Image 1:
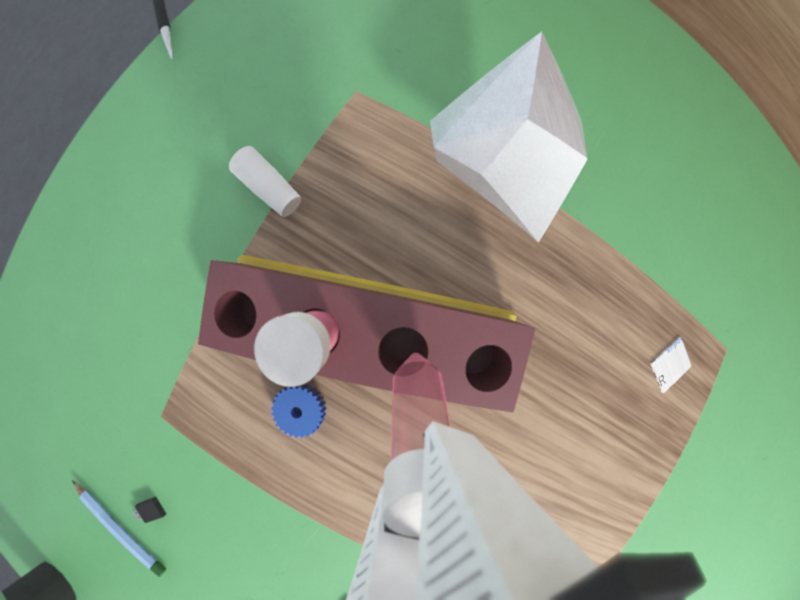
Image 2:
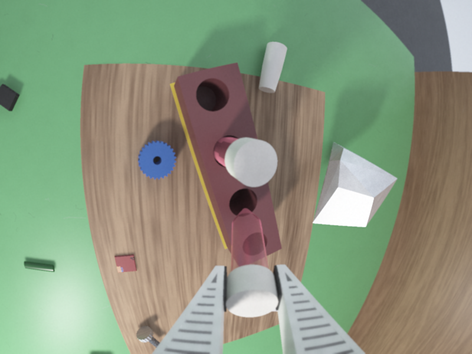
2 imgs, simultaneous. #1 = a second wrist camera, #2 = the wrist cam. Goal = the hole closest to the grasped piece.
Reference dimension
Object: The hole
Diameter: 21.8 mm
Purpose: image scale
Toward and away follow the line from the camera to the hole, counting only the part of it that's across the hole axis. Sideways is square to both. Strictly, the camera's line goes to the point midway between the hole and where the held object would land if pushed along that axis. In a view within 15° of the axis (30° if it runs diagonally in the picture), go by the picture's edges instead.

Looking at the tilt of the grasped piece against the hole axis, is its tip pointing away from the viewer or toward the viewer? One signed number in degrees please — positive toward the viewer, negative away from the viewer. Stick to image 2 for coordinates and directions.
-5.8

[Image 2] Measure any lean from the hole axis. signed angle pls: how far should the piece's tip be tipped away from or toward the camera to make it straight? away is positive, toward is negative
-5.8°

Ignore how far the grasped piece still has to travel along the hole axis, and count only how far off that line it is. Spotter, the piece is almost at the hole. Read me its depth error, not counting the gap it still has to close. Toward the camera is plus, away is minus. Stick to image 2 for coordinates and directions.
-5 mm

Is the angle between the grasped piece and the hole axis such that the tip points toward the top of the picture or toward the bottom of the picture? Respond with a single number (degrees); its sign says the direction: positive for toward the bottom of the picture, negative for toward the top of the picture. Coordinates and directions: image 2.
-20.2

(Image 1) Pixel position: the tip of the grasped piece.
(415, 357)

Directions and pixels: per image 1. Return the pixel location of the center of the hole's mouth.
(403, 352)

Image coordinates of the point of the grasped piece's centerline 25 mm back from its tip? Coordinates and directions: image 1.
(418, 394)

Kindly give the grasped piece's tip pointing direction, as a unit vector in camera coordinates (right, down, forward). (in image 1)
[0.00, -0.42, 0.91]

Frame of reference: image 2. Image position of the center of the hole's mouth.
(243, 202)

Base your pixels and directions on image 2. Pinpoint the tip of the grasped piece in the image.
(245, 211)

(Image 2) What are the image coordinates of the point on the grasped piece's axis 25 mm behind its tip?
(247, 232)

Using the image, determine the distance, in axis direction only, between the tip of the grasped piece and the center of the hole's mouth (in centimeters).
0.2

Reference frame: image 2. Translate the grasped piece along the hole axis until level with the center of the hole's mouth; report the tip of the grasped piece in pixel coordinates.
(244, 209)

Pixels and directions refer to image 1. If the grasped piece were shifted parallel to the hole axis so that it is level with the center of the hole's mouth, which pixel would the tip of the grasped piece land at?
(415, 356)
